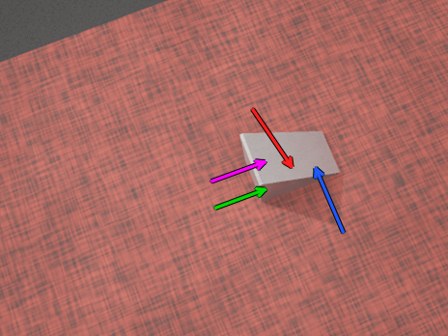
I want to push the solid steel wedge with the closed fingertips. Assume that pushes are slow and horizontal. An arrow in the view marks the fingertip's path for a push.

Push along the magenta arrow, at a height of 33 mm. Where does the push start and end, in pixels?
From (211, 181) to (264, 162)

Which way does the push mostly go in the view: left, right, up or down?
right

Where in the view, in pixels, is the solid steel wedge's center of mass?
(281, 164)

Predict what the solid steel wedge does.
It slides along with almost no turn.
